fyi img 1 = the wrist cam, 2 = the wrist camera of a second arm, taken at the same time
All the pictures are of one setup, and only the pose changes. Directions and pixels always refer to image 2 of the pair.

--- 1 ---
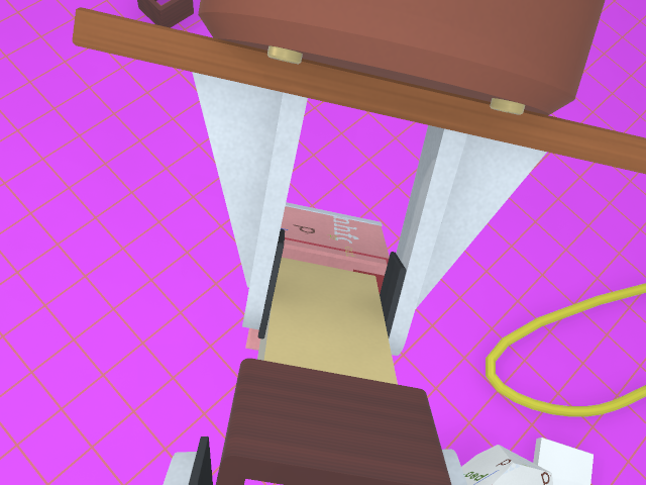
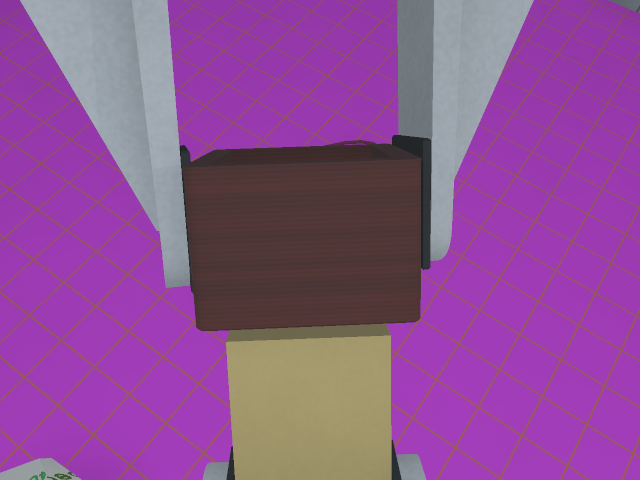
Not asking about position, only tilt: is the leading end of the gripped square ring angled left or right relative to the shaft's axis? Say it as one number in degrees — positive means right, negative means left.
0

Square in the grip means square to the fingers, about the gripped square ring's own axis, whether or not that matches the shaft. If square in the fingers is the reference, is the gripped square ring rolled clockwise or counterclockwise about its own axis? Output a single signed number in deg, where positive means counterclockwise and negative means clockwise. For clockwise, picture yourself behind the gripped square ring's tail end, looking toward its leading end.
-13

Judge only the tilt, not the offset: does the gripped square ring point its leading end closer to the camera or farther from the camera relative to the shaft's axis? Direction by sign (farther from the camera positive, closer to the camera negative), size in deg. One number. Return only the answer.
0

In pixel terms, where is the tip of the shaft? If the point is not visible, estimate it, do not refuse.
(307, 311)

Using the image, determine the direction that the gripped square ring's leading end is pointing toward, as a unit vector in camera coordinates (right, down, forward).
[0.03, 0.97, 0.22]

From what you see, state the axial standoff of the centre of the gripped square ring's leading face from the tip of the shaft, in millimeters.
2.8 mm

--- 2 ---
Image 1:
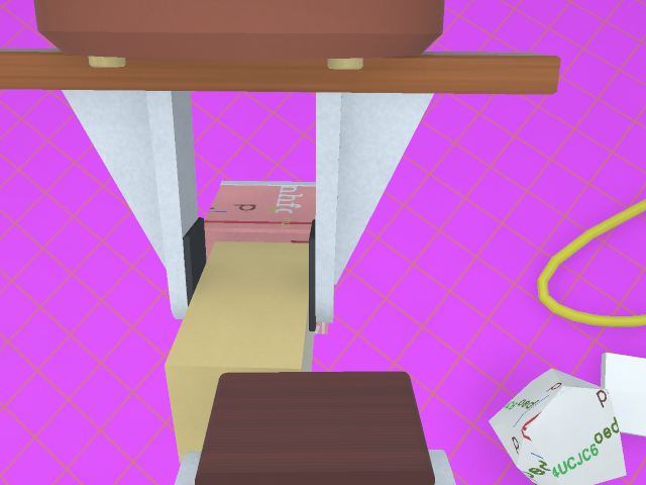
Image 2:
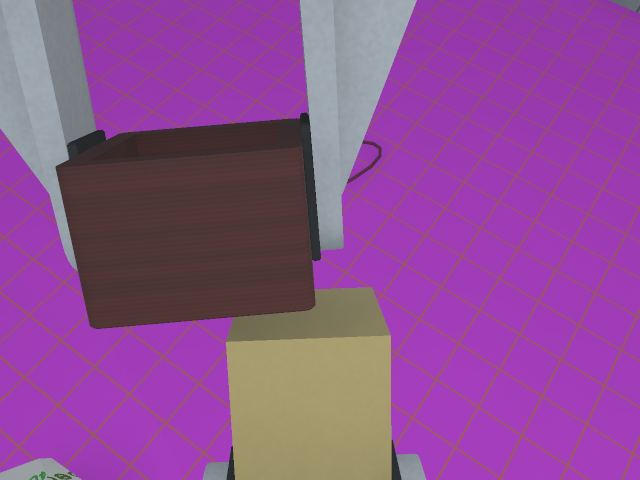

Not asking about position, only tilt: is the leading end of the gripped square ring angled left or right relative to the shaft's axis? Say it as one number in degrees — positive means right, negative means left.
3

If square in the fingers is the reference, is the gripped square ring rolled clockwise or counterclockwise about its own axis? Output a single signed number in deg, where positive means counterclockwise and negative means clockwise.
0

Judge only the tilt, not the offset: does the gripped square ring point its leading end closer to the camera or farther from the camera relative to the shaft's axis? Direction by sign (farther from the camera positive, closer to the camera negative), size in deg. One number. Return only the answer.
5

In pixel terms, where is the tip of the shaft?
(307, 311)

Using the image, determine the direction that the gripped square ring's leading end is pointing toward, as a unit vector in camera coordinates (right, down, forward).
[0.08, 0.95, 0.31]

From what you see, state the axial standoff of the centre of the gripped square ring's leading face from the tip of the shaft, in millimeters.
5.5 mm

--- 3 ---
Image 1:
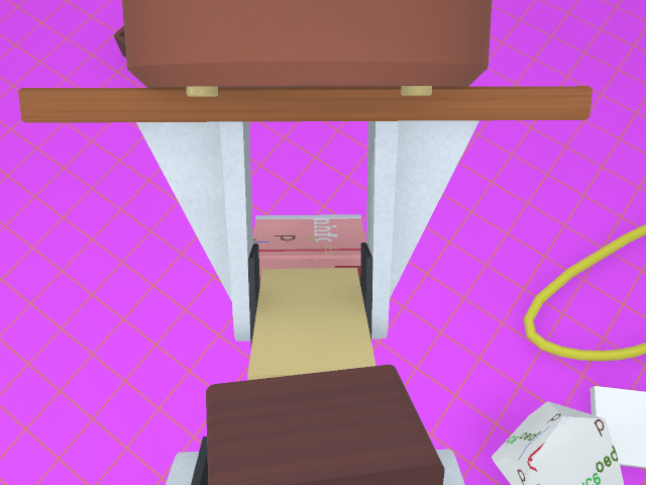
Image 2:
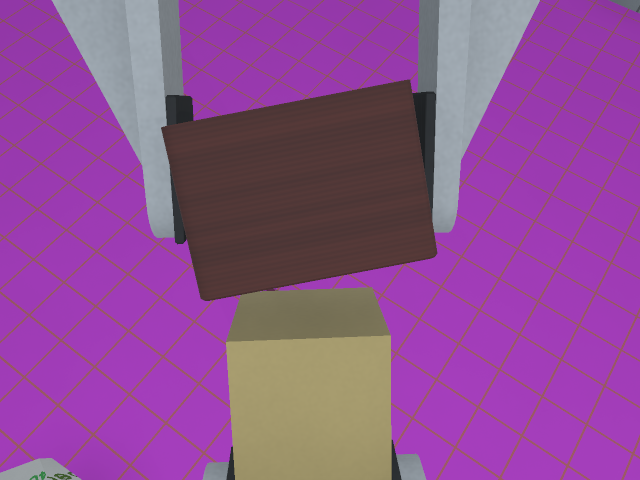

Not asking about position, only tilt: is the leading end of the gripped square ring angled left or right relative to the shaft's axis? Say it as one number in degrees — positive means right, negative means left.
9

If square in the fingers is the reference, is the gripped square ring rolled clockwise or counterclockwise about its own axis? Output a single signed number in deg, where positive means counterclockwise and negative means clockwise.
0

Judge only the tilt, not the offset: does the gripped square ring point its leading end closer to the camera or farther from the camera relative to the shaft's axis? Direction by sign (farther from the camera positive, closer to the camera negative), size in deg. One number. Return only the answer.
-2

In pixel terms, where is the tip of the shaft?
(307, 311)

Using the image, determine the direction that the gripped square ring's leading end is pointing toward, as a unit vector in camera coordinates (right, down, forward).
[0.19, 0.97, 0.18]

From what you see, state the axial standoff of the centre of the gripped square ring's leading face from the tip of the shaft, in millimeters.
9.5 mm

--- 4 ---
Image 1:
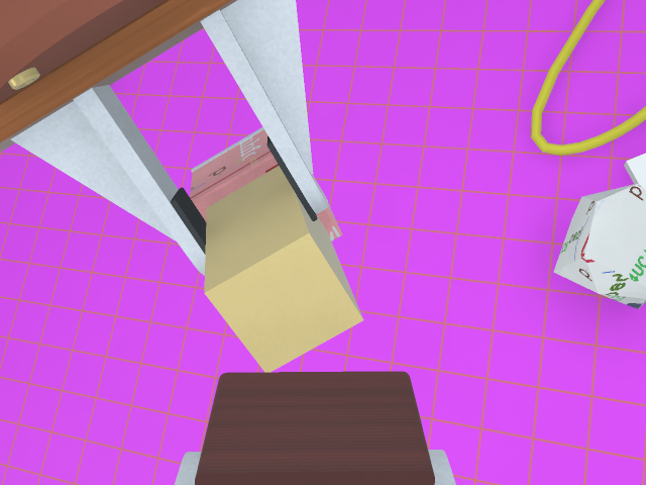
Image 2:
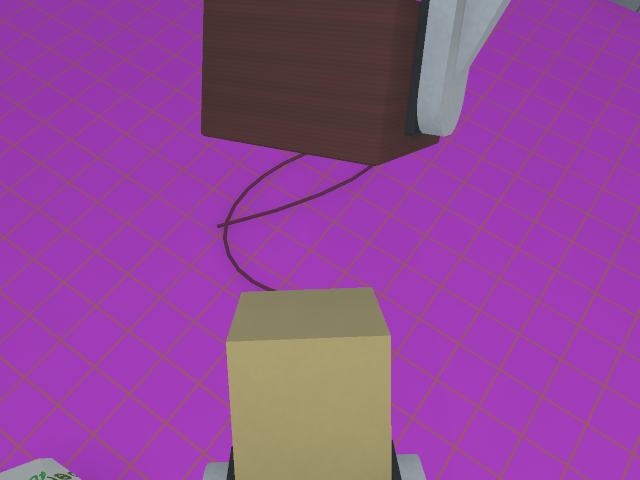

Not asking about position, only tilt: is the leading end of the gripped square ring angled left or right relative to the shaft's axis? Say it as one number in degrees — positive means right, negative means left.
-6

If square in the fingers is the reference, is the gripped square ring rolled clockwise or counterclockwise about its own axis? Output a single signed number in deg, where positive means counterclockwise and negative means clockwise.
0

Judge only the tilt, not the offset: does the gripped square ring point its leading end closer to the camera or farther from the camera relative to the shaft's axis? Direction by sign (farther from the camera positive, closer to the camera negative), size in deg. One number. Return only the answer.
6

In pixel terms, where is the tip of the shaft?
(307, 311)

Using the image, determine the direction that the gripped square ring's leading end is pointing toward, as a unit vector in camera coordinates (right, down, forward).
[-0.08, 0.95, 0.31]

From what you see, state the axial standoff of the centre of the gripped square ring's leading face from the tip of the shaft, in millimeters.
24.7 mm

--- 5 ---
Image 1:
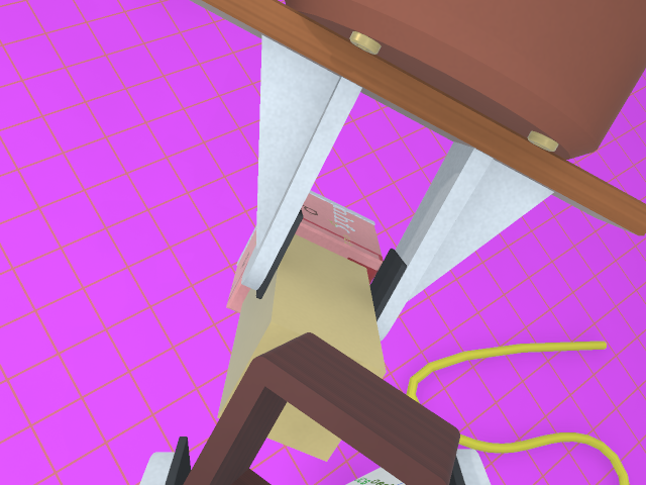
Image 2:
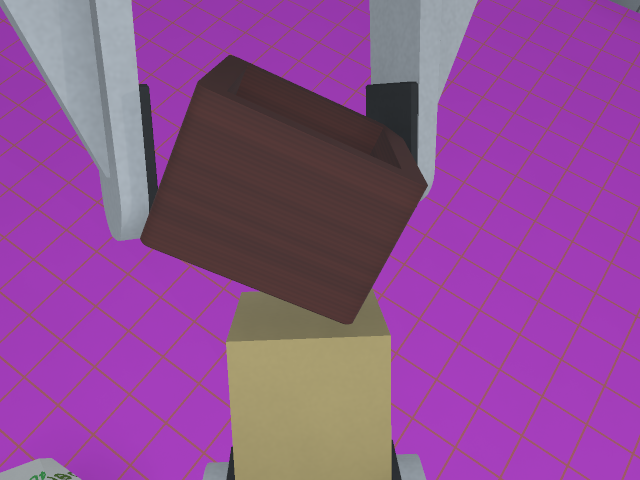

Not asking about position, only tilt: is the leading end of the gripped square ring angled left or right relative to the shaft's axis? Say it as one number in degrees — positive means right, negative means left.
-25

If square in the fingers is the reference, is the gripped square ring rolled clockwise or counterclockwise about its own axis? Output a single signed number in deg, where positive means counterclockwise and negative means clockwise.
-30

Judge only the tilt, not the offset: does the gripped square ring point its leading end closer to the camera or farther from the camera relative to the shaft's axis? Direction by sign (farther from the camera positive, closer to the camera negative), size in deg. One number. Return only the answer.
12

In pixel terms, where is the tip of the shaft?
(307, 311)

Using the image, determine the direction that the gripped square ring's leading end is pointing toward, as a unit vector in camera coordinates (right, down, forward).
[-0.41, 0.84, 0.36]

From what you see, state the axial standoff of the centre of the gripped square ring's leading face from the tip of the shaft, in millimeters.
10.9 mm
